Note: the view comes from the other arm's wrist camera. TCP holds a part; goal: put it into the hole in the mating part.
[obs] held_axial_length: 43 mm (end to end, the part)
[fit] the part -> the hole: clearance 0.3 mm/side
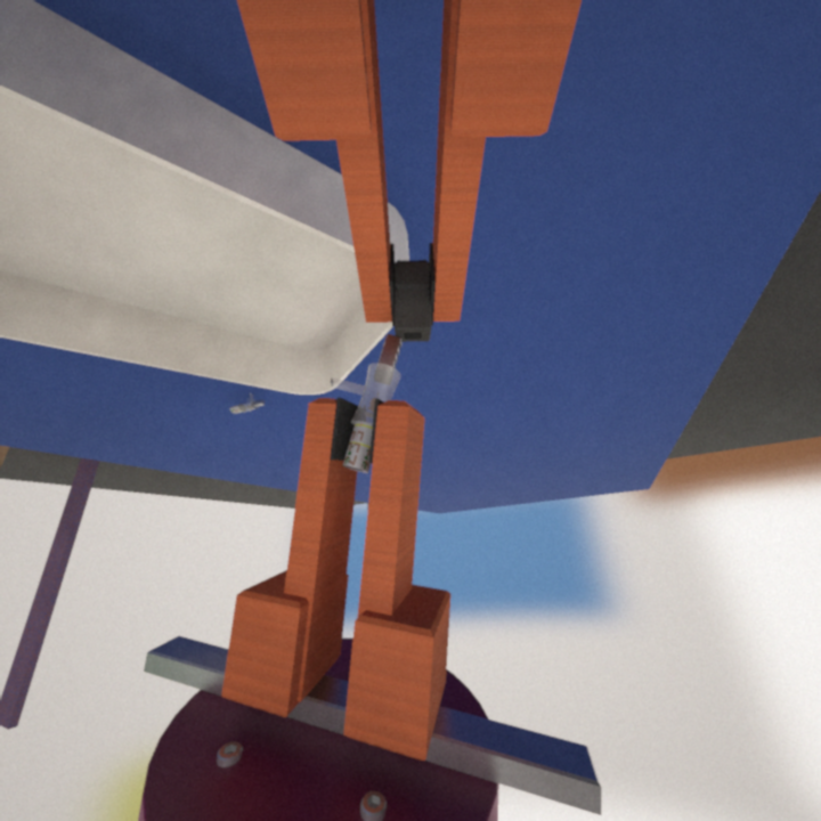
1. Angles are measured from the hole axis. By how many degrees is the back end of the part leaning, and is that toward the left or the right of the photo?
15°, toward the left.
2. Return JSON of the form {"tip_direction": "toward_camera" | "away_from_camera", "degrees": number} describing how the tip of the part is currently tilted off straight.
{"tip_direction": "away_from_camera", "degrees": 7}
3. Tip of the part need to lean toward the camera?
Yes
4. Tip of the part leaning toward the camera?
No
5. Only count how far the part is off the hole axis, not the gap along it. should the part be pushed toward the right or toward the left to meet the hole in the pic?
toward the right
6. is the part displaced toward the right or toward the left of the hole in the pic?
toward the left
